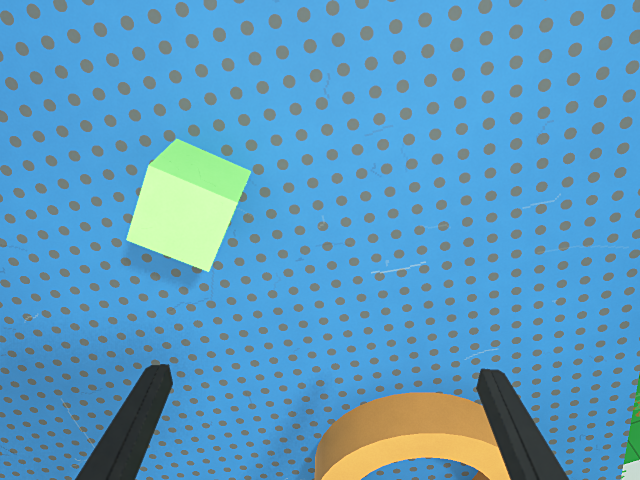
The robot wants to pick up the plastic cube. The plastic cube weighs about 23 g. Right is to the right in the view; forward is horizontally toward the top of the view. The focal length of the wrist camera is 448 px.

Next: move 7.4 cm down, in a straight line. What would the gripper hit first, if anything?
The plastic cube
